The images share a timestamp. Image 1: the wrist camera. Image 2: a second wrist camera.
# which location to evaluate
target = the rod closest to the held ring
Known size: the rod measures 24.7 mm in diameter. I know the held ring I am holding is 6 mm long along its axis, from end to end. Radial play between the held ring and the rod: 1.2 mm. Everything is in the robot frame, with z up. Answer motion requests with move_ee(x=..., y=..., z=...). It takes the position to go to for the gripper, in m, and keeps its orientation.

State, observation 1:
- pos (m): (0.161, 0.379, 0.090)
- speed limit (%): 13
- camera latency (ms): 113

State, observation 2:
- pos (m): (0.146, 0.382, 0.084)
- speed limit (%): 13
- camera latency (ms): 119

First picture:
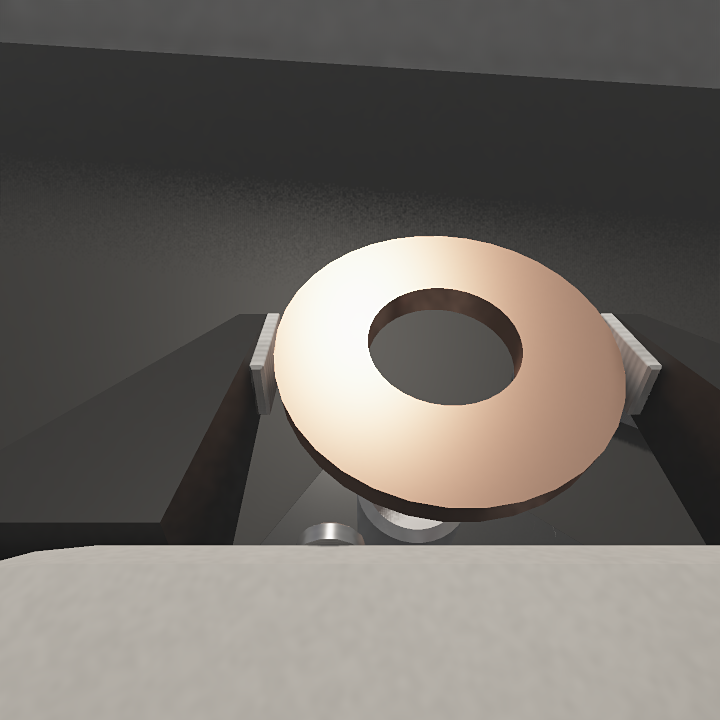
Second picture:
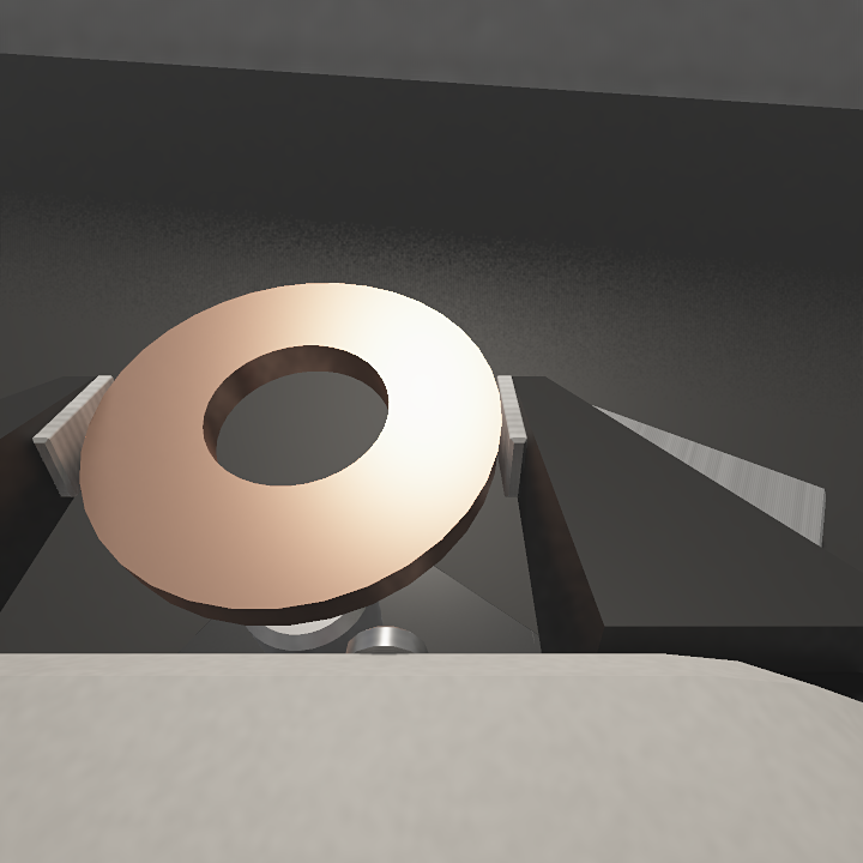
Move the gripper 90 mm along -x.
move_ee(x=0.056, y=0.382, z=0.084)

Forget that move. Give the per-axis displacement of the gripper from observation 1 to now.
(-0.015, 0.003, -0.006)

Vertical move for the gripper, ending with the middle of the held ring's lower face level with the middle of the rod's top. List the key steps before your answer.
Now at (0.146, 0.382, 0.084)
Move by (0.000, 0.000, -0.027)
x: 0.146 + 0.000 = 0.146
y: 0.382 + 0.000 = 0.382
z: 0.084 - 0.027 = 0.057
So: move_ee(x=0.146, y=0.382, z=0.057)
